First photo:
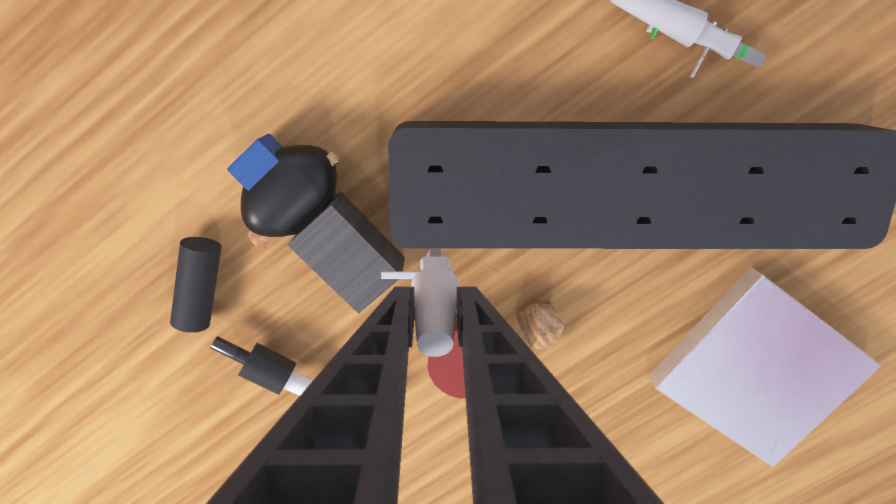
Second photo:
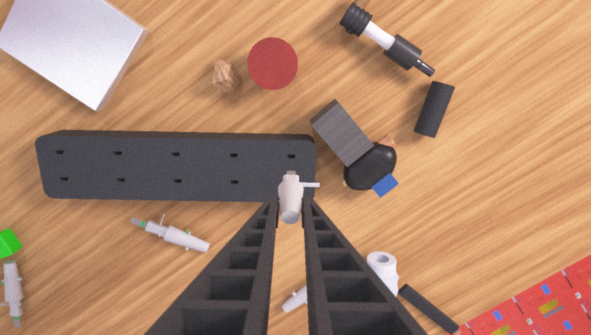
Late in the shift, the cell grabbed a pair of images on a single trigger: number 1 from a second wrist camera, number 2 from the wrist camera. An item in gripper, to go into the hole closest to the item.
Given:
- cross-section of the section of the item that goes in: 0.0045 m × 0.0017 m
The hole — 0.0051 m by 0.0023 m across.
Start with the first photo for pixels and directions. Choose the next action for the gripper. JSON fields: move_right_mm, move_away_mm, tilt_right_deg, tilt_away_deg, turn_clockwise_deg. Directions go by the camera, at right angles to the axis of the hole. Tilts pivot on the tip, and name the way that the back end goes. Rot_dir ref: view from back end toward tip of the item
{"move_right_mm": 0.0, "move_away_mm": 0.0, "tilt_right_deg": 0, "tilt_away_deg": 0, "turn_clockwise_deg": 0}

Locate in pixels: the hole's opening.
(435, 220)

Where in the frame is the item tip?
(435, 249)

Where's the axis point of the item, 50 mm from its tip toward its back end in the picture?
(435, 332)

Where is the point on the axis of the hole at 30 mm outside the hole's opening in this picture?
(435, 250)

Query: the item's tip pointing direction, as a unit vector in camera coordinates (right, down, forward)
[-0.02, -0.33, 0.94]

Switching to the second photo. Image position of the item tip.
(291, 171)

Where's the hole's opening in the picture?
(291, 156)

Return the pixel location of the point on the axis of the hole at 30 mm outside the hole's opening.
(291, 171)

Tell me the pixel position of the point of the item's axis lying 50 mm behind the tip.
(290, 212)

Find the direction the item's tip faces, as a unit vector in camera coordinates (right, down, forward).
[0.00, -0.28, 0.96]

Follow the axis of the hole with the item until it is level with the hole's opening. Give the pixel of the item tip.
(291, 156)

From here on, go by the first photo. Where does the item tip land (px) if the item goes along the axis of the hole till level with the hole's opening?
(435, 220)

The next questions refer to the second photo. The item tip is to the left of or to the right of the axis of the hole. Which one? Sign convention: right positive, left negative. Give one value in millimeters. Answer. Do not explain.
0.0
